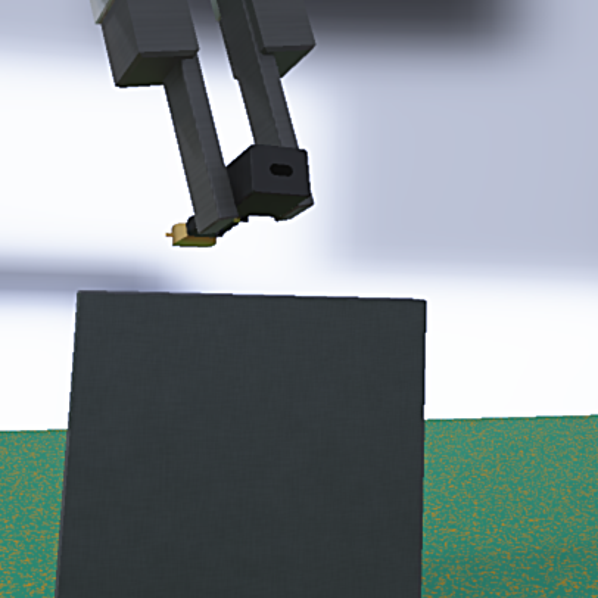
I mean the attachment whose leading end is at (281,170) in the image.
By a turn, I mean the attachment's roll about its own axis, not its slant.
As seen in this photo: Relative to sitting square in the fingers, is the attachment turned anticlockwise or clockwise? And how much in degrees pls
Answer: 12° clockwise
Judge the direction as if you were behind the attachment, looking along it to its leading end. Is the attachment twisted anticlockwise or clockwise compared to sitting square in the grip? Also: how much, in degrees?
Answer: 12° anticlockwise
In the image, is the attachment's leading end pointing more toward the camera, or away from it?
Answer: Toward
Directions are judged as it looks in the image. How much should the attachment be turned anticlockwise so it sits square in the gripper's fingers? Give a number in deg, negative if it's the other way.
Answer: +12
